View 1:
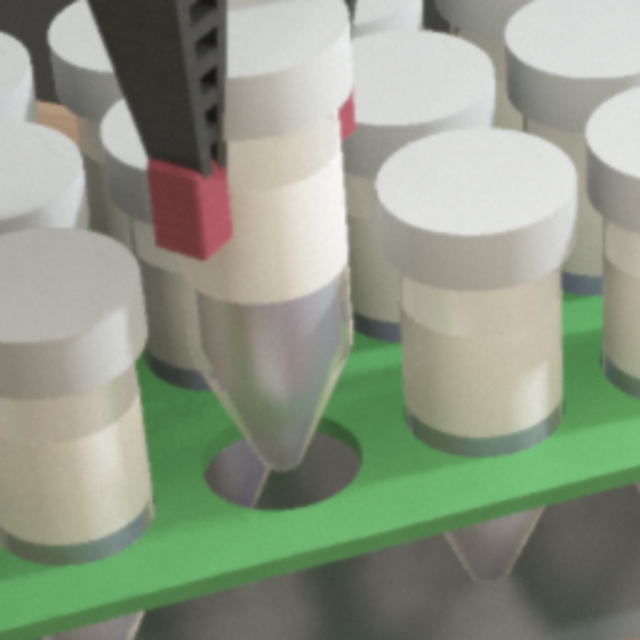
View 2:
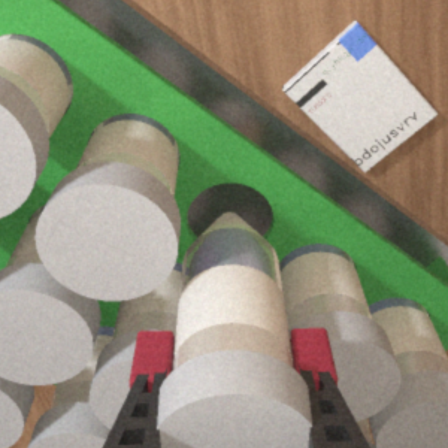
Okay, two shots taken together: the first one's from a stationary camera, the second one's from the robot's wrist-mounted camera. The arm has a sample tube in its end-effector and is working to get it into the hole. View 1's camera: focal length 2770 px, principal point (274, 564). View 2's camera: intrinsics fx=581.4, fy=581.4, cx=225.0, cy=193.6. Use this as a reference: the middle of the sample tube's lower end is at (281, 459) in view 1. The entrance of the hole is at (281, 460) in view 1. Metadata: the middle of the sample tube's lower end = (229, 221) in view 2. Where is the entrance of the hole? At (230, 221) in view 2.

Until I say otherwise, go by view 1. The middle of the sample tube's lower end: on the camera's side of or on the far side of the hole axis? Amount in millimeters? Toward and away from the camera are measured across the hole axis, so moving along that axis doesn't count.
0 mm
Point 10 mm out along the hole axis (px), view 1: (277, 414)
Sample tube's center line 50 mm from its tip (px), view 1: (259, 218)
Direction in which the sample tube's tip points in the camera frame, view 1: [0.07, 0.77, 0.63]
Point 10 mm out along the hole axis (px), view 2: (230, 238)
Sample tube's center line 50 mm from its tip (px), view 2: (232, 326)
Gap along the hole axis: 0 mm
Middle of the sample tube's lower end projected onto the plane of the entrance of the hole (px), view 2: (229, 221)
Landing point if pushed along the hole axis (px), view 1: (282, 459)
